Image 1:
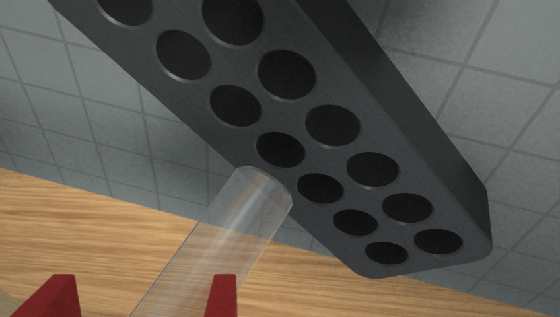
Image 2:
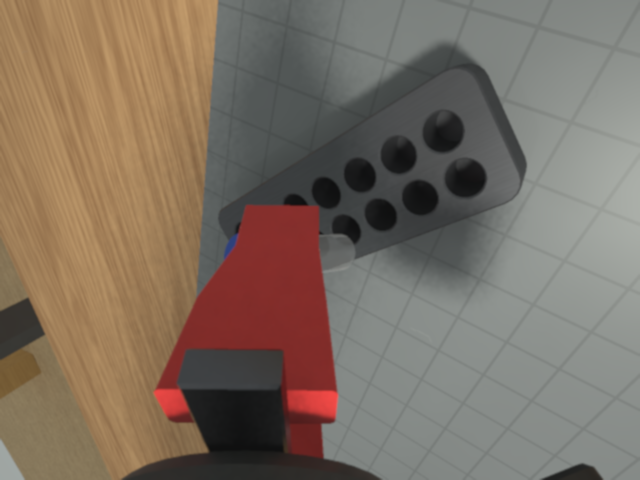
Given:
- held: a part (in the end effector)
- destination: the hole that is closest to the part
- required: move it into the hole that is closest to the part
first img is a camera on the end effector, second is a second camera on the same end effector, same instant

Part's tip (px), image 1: (265, 185)
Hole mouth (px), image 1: (285, 77)
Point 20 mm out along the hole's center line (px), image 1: (267, 124)
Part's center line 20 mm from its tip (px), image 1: (215, 259)
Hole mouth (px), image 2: (379, 215)
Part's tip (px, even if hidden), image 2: (341, 252)
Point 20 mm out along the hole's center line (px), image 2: (363, 230)
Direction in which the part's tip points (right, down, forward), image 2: [0.57, -0.05, 0.82]
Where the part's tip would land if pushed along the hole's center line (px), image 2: (373, 221)
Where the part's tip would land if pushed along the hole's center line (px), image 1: (299, 86)
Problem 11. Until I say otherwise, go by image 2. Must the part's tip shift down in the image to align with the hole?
No
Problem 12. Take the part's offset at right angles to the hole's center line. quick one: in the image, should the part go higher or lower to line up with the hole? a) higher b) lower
a
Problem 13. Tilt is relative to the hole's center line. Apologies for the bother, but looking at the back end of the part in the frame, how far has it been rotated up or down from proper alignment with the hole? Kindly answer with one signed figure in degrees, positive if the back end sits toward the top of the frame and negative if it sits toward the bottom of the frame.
+20°
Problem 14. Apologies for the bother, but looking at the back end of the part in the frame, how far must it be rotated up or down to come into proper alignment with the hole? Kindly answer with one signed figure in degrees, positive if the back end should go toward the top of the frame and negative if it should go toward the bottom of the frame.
-20°
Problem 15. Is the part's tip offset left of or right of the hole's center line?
Left
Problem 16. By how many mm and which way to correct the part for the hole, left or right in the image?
3.1 mm right
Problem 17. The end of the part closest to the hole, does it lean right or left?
It leans right.
